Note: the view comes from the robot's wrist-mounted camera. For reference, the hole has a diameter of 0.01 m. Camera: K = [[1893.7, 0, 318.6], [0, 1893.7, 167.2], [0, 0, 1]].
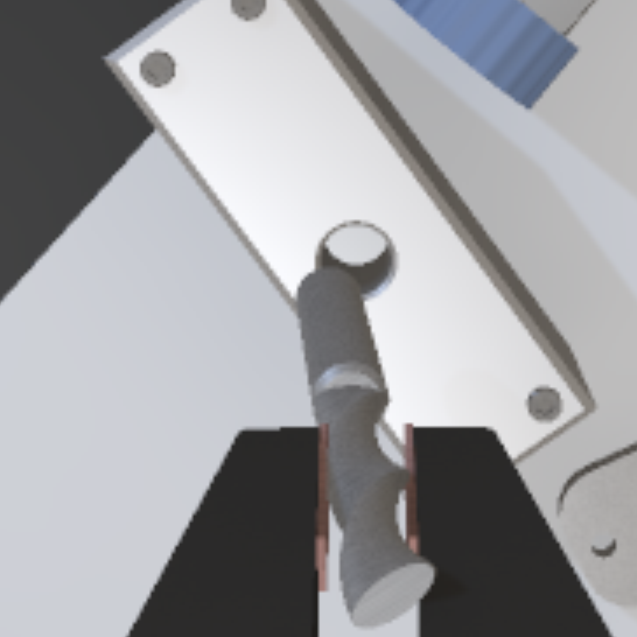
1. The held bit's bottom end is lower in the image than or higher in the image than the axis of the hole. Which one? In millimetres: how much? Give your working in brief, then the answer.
Leading end at [328, 296], hole at [356, 261]
Gap along the axis ≈ 15.0 mm
Pushed straight in, it lands at [329, 272]
Its miss has a component of 11.3 px down in the image
Scale that way ≈ 7.02 px/mm
Offset = 11.3 / 7.02 = 1.6 mm
Final answer: 1.6 mm lower
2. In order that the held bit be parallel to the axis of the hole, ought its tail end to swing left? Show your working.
Leading end at [328, 296]
50 mm back along its center line: [358, 437]
If it were straight, that would be at [320, 402]
The difference has a component of 38.1 px right
At about 9.45 px/mm, that's 38.1 / 9.45 = 4.0 mm
Its tail end leans asin(4.0 / 50) = 5° that way, so its leading end points left
Final answer: Yes
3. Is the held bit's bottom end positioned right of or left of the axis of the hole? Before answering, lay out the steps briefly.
Leading end at [328, 296], hole at [356, 261]
Gap along the axis ≈ 15.0 mm
Pushed straight in, it lands at [329, 272]
Its miss has a component of 26.3 px left
Scale that way ≈ 7.17 px/mm
Offset = 26.3 / 7.17 = 3.7 mm
Final answer: Left
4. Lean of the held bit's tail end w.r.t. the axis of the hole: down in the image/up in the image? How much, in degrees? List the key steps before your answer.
Leading end at [328, 296]
50 mm back along its center line: [358, 437]
If it were straight, that would be at [320, 402]
The difference has a component of 35.4 px down in the image
At about 9.13 px/mm, that's 35.4 / 9.13 = 3.9 mm
Its tail end leans asin(3.9 / 50) = 4° that way, so its leading end points up in the image
Final answer: 4° down
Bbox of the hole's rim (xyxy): [320, 226, 392, 296]
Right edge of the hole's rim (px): [392, 261]
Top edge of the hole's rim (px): [356, 226]
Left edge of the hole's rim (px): [320, 261]
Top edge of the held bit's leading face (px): [328, 271]
